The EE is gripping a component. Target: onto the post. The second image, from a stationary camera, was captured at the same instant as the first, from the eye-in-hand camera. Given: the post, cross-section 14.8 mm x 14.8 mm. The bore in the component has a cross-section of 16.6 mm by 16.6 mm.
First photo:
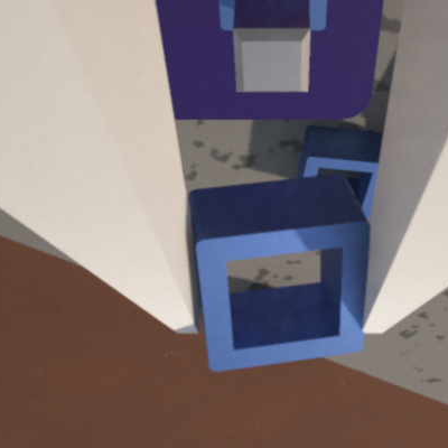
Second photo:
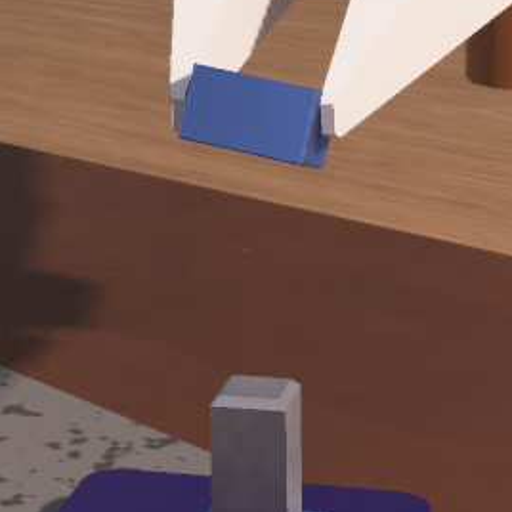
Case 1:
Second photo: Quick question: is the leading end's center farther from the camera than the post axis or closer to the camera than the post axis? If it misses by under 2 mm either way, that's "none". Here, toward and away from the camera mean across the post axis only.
none
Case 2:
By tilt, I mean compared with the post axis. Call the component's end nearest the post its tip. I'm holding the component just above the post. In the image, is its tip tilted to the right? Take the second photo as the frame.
No
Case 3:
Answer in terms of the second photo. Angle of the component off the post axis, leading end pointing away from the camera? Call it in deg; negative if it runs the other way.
-13
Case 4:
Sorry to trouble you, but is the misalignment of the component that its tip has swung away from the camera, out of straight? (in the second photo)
No
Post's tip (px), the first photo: (271, 66)
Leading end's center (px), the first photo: (270, 247)
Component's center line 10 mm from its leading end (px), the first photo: (281, 283)
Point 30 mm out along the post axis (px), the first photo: (270, 174)
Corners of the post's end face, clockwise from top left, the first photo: (241, 41), (301, 41), (300, 90), (244, 90)
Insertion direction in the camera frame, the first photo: [0.00, -0.81, 0.59]
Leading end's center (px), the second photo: (251, 153)
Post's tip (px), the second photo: (255, 387)
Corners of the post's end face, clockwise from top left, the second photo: (233, 374), (290, 378), (278, 399), (219, 395)
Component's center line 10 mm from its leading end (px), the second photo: (263, 102)
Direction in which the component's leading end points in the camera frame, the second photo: [-0.21, 0.98, -0.03]
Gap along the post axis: 46 mm
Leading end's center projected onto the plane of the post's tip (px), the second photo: (255, 387)
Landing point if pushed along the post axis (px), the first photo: (272, 67)
